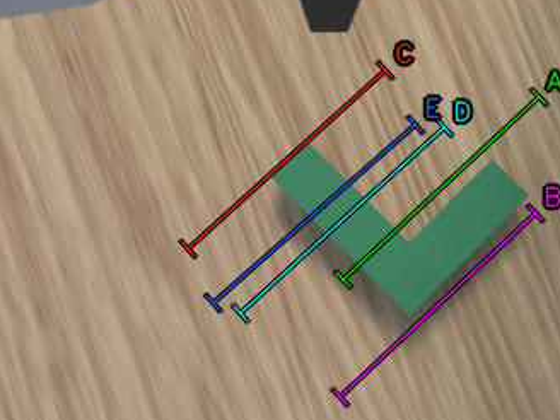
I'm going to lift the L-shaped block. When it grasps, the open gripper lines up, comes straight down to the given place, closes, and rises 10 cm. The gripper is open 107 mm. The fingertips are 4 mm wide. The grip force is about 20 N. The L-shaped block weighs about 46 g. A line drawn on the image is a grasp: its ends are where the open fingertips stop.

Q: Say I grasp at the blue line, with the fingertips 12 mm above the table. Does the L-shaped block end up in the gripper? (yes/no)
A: yes
